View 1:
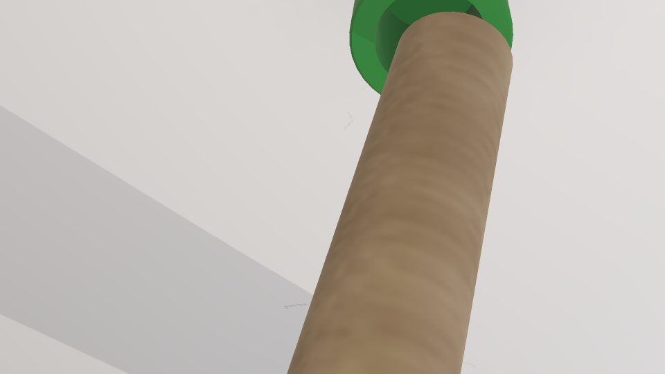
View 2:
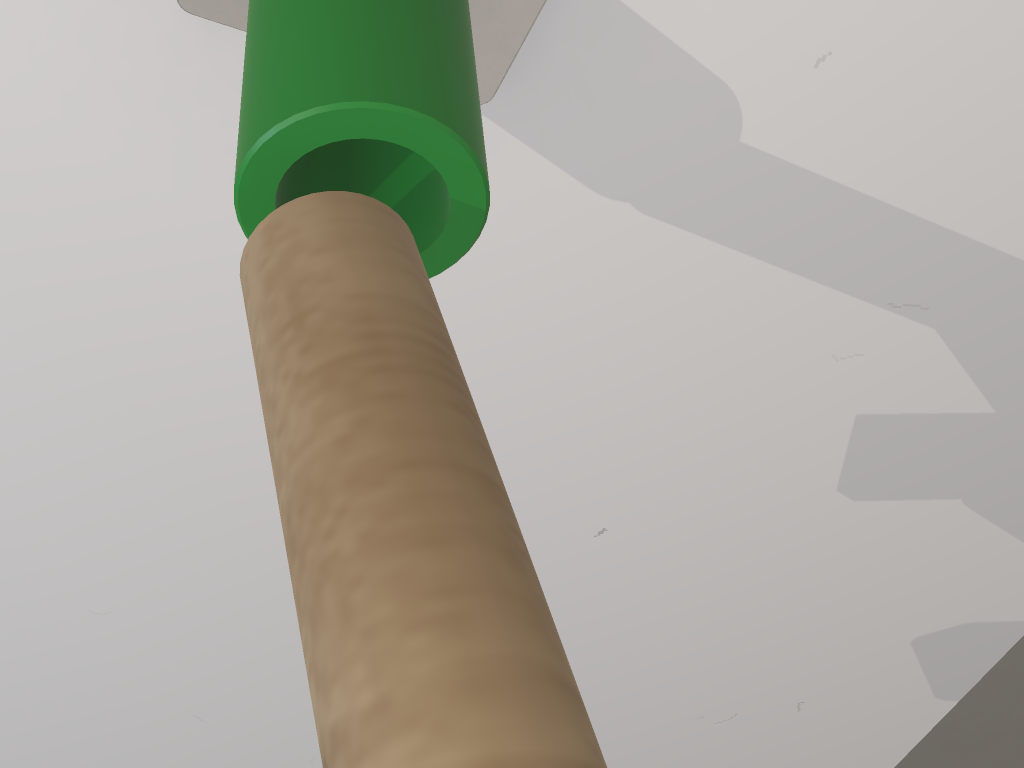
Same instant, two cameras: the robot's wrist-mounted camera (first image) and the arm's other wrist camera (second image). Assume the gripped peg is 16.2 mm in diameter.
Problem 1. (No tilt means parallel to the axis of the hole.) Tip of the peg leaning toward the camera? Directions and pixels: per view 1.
Yes

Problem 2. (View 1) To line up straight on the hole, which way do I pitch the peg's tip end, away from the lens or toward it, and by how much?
Away from the lens, 9°

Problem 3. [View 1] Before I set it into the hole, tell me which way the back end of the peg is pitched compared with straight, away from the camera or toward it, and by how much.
Away from the camera by 9°

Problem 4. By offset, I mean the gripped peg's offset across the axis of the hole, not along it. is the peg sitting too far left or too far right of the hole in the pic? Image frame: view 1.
too far right

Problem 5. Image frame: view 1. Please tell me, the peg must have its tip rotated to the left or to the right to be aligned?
To the left.

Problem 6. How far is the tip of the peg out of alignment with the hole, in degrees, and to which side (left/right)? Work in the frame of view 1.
11 degrees, right
